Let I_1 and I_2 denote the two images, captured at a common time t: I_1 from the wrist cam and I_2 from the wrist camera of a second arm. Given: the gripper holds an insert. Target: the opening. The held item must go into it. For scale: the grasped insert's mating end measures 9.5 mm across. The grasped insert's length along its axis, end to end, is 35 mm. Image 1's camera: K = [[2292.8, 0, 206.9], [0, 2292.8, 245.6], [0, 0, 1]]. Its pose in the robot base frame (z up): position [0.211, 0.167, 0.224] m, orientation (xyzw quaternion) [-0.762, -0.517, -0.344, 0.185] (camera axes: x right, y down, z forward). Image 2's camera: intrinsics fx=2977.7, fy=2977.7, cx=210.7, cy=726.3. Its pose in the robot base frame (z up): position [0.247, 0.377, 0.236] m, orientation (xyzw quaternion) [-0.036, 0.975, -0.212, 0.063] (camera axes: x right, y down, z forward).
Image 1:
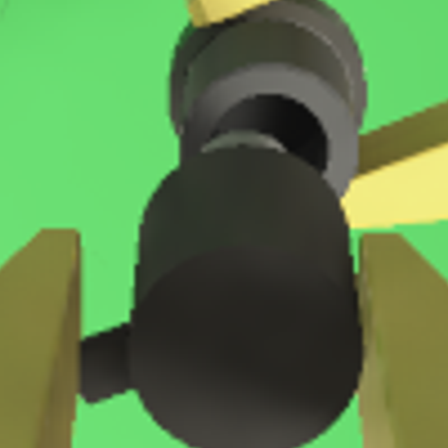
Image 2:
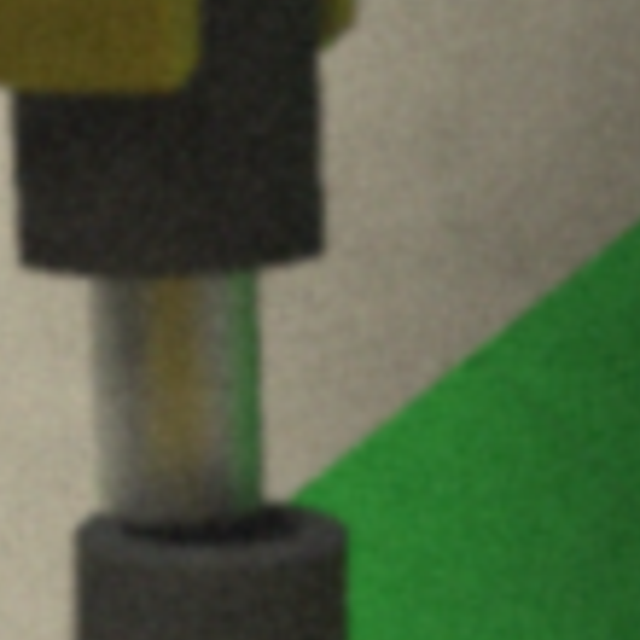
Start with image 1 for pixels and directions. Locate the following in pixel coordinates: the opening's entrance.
(268, 151)
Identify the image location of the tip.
(243, 181)
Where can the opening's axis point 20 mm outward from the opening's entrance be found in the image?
(271, 230)
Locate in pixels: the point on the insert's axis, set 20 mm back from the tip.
(244, 272)
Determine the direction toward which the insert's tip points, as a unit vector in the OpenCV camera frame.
[0.01, -0.38, 0.92]
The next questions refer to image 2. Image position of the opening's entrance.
(211, 525)
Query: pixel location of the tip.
(182, 507)
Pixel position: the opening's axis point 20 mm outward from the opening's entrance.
(211, 161)
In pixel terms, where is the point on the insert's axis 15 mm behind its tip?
(171, 241)
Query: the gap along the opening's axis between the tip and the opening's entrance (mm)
0.3
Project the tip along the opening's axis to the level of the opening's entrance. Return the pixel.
(182, 513)
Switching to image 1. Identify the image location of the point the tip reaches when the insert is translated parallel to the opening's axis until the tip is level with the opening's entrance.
(243, 180)
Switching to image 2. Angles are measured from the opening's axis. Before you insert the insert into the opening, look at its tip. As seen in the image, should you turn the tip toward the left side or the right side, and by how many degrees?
The left side, 2.2 degrees
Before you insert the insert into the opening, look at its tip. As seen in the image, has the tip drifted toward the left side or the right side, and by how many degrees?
The right side, 2.2 degrees
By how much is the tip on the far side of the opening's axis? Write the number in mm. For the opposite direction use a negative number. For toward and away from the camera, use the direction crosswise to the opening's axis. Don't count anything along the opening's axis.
3.0
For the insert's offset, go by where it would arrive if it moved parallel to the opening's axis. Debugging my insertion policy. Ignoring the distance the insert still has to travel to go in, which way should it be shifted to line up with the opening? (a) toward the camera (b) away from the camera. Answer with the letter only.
a
